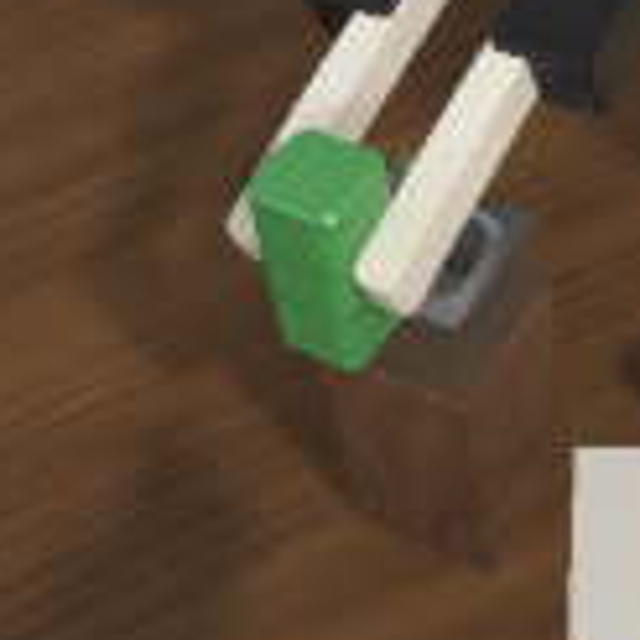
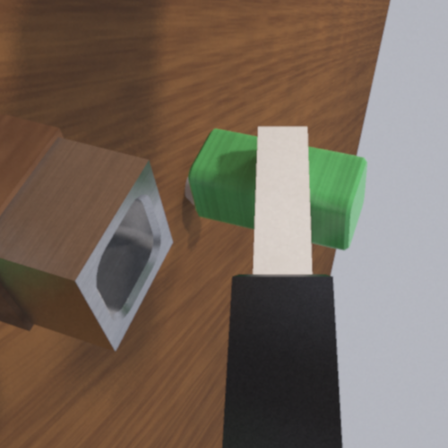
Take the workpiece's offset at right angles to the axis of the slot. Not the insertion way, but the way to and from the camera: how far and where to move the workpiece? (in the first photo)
20.3 mm farther from the camera
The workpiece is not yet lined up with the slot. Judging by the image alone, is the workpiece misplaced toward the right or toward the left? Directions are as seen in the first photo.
Toward the left
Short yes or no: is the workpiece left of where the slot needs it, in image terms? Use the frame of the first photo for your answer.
Yes
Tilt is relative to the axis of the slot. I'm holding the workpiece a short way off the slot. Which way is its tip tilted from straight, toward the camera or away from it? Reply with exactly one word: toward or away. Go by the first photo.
away
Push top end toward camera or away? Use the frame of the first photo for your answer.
away
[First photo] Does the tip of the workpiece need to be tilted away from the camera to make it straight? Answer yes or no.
no
